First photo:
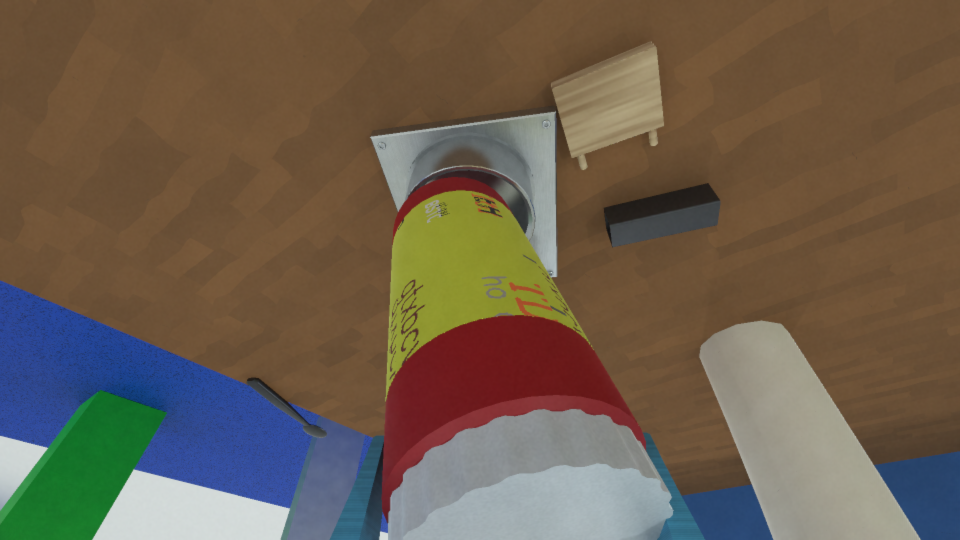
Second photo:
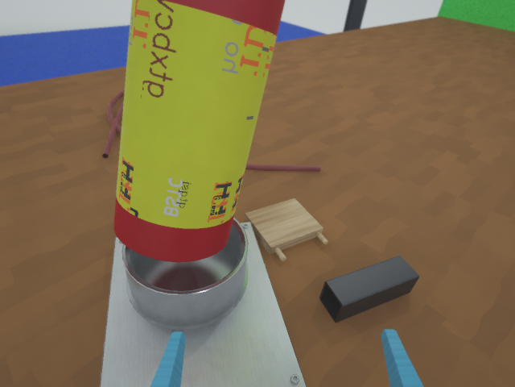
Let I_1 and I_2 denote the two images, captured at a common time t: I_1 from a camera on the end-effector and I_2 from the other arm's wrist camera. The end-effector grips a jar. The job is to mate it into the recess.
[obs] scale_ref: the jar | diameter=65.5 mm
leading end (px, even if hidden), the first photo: [454, 234]
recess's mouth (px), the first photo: [468, 224]
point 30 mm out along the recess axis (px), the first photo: [466, 261]
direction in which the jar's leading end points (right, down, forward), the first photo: [-0.17, -0.52, 0.84]
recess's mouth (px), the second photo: [187, 242]
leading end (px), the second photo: [173, 230]
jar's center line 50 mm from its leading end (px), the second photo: [186, 150]
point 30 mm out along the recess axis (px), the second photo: [184, 204]
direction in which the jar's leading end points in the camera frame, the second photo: [-0.24, 0.90, 0.38]
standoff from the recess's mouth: 9.3 mm
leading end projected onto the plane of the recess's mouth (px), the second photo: [174, 241]
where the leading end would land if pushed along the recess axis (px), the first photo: [455, 223]
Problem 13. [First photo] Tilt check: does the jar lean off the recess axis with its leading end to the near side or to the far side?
far side
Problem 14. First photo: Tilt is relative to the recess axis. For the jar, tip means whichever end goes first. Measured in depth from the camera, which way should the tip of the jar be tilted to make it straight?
Toward the camera
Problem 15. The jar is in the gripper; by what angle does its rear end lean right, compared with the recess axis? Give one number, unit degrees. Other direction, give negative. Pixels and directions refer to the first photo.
9
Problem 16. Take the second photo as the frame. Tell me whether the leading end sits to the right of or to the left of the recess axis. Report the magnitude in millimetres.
left, 7.4 mm
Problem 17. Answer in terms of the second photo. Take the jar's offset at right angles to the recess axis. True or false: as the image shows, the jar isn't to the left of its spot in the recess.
False
